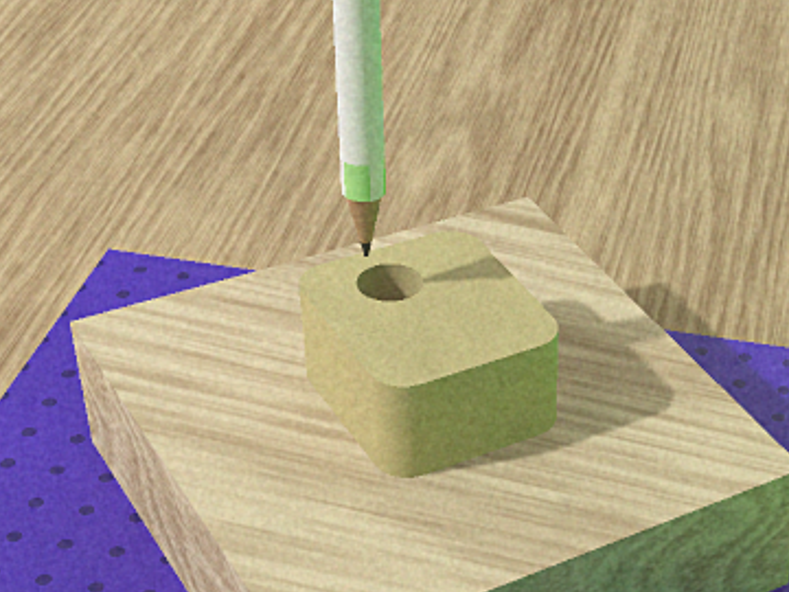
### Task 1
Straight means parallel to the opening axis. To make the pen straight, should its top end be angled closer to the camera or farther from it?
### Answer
It should be angled closer to the camera.
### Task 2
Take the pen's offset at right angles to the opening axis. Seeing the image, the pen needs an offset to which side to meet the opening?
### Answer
The right
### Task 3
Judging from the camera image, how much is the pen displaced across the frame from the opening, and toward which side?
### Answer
5.3 mm toward the left
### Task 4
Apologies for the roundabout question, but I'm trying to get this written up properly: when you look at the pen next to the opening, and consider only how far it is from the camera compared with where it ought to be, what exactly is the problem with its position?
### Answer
It's too close to the camera
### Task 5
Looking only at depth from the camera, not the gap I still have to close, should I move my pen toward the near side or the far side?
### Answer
Toward the far side.
